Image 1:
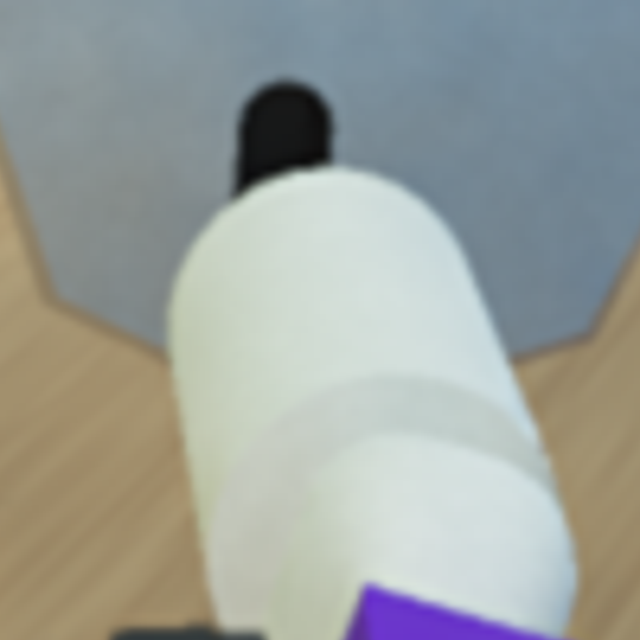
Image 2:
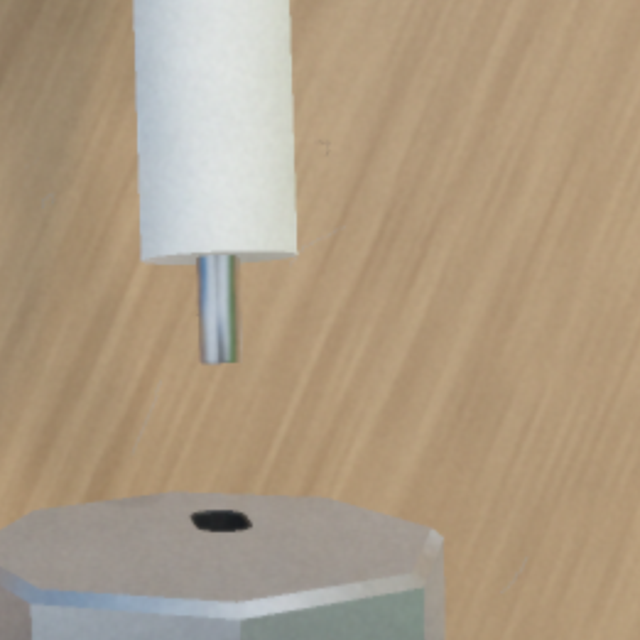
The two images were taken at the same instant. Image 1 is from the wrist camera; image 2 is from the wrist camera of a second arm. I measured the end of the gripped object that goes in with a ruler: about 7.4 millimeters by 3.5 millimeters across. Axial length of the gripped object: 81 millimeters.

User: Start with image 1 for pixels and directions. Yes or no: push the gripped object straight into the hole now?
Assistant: No. Tilt the gripped object's tail end 6° up in the image, pivoting on its tip. Roll it 14° counterclockwise, as seen from its tail end. Shift the gripped object 0.8 mm right and 1.3 mm up in the image. Then guide it straight in.
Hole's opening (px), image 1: (283, 164)
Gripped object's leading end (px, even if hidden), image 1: (300, 252)
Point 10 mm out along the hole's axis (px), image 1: (307, 208)
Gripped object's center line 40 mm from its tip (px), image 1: (406, 623)
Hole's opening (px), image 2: (220, 520)
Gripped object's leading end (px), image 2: (221, 363)
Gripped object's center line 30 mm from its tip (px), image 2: (211, 27)
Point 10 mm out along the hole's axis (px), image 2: (217, 409)
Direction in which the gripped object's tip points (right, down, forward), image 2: [0.03, 1.00, -0.01]
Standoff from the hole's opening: 13.9 mm
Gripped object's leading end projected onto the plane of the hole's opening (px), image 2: (226, 516)
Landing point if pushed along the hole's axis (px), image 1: (267, 188)
